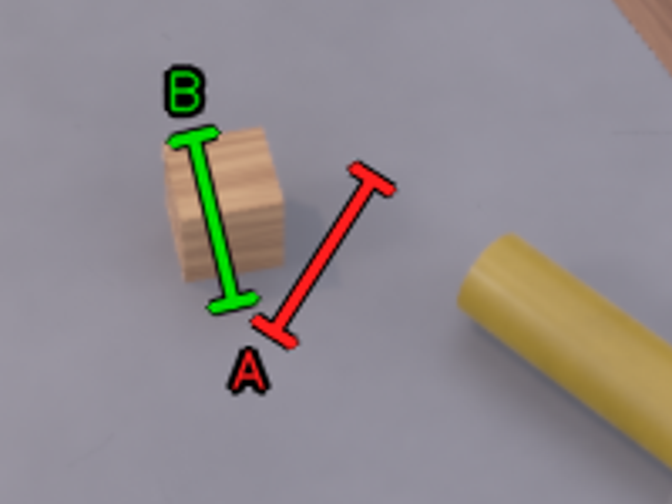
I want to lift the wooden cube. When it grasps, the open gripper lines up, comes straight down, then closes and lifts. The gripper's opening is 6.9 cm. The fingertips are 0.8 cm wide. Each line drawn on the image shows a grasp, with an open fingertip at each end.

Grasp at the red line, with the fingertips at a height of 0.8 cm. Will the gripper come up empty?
Yes
